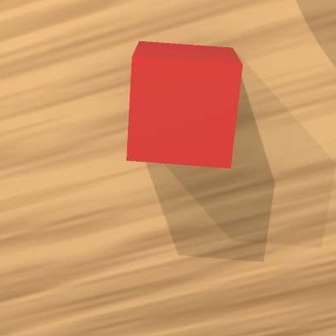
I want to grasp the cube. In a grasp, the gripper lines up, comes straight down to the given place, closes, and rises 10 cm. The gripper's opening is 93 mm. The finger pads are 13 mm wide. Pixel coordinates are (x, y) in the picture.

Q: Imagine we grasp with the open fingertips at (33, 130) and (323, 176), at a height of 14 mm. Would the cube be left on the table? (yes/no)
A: no
